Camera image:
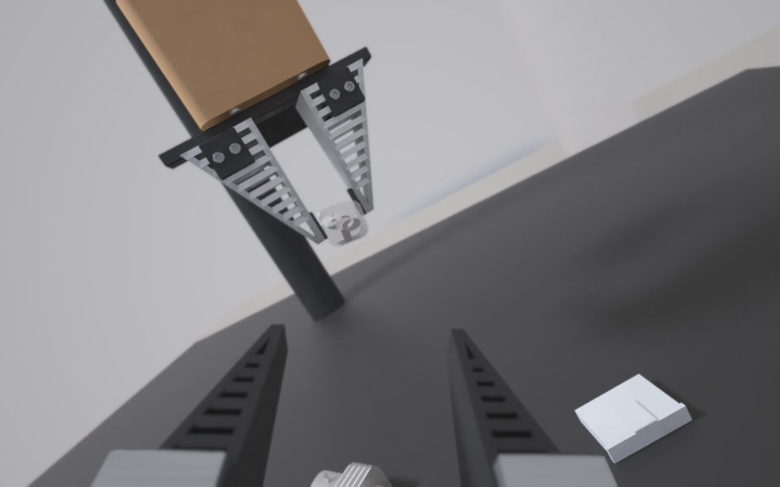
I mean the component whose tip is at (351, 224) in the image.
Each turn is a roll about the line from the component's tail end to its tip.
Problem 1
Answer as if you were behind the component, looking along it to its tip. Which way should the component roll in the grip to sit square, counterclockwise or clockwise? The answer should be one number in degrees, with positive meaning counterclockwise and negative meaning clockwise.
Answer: -11
